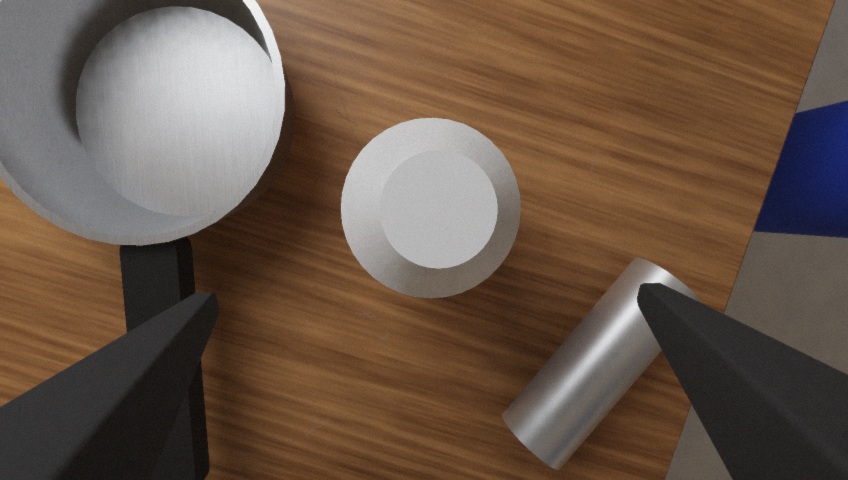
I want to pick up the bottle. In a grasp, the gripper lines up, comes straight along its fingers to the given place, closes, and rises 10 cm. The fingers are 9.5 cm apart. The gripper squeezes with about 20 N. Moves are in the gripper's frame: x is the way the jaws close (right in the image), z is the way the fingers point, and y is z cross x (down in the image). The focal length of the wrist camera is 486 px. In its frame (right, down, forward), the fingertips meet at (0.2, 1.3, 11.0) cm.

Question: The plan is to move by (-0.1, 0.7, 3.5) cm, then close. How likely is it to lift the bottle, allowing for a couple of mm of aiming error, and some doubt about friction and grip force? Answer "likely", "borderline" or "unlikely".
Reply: unlikely

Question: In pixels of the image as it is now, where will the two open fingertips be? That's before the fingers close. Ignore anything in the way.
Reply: (257, 248) and (578, 242)

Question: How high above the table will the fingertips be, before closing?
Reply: 9.4 cm
